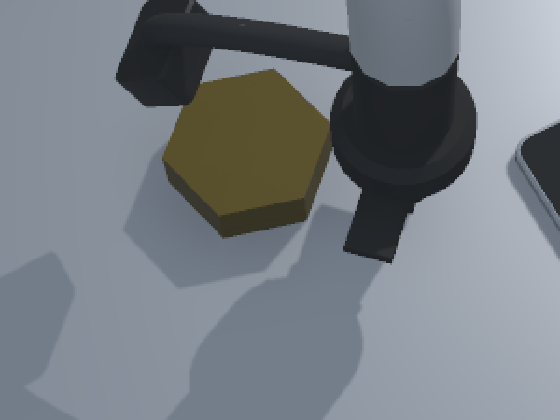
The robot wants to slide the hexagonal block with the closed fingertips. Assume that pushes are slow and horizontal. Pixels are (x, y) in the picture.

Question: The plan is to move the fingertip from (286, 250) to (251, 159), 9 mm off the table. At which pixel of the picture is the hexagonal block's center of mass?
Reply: (249, 153)

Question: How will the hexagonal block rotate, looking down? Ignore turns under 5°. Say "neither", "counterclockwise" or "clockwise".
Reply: neither
